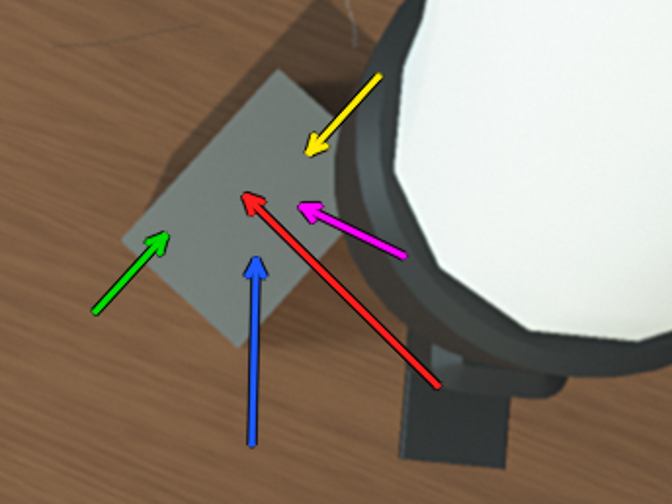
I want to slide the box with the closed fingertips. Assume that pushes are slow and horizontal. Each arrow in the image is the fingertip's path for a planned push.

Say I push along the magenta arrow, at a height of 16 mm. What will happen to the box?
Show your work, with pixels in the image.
The push goes from [403, 255] to [302, 206].
In the image, it goes mostly left.
The center of mass is at [257, 211].
The push's line passes above the center of mass.
Pushing left, above the center of mass, turns it counterclockwise.
Answer: It slides, and turns counterclockwise by about 25° (seen from above).
